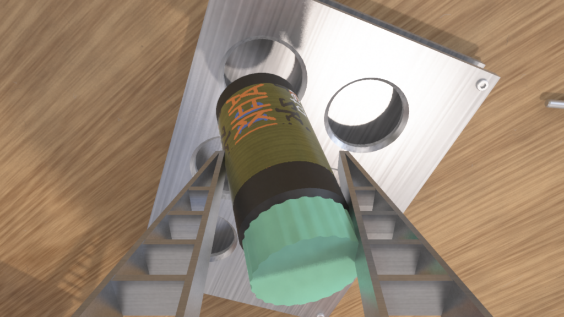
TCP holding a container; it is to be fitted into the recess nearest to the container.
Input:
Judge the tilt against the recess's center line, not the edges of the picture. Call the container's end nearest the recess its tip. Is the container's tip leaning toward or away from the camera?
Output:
It's leaning toward the camera.
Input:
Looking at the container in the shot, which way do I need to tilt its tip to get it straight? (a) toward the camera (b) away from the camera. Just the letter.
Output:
b
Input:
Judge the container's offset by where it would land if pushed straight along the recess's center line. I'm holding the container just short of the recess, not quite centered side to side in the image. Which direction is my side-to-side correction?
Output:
Rightward.
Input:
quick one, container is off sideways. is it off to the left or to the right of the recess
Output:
to the left
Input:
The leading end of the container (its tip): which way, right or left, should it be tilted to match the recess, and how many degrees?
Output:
Right, 14°
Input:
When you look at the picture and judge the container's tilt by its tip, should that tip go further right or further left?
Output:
The tip should go further right.
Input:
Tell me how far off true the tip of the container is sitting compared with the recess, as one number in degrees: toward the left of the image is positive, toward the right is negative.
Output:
14°
